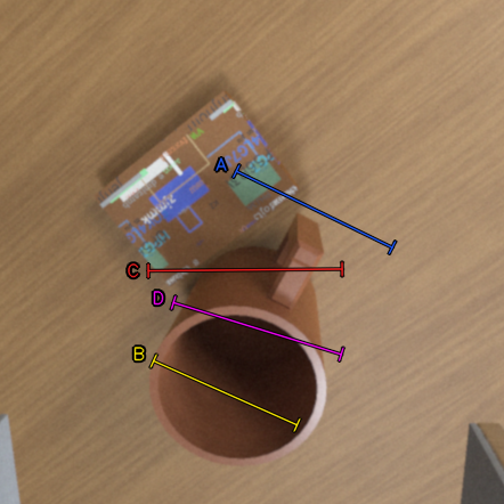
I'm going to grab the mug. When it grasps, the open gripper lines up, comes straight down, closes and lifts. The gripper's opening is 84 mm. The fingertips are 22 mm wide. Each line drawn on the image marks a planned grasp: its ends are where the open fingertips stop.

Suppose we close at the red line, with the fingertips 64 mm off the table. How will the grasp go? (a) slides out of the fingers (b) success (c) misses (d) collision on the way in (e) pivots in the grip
b
